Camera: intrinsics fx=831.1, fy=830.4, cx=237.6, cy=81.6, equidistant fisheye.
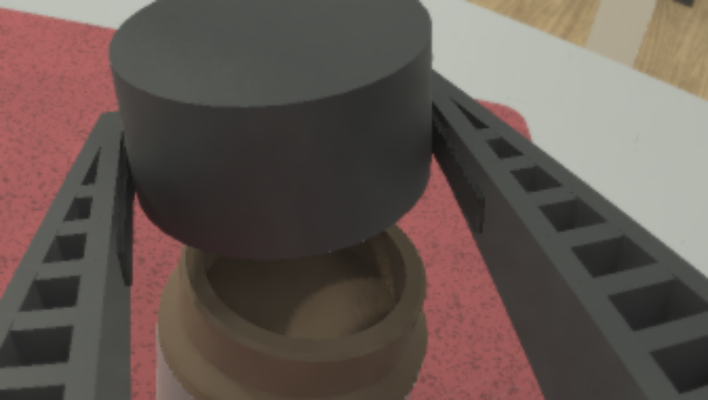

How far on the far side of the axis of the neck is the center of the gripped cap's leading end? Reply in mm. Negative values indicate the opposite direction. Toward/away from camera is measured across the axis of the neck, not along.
3.6

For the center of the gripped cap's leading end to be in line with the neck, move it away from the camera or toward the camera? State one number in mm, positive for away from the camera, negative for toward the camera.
-3.6

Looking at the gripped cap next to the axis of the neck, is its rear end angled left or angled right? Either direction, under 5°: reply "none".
left

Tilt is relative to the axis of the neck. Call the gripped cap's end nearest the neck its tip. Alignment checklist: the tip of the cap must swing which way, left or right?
left

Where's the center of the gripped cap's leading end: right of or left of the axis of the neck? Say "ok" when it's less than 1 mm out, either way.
left

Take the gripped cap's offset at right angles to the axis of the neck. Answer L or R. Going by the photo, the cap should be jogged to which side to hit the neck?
R

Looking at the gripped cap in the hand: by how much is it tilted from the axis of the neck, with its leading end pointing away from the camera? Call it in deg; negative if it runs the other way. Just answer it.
-3

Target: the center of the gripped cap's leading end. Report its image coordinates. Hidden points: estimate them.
(282,166)

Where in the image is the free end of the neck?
(305,261)

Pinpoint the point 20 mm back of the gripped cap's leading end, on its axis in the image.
(271,54)

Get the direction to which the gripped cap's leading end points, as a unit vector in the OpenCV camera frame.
[0.10, 0.88, 0.46]

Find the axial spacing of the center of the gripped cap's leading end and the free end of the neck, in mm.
16.6 mm

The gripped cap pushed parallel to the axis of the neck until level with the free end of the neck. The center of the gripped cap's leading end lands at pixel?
(271,241)
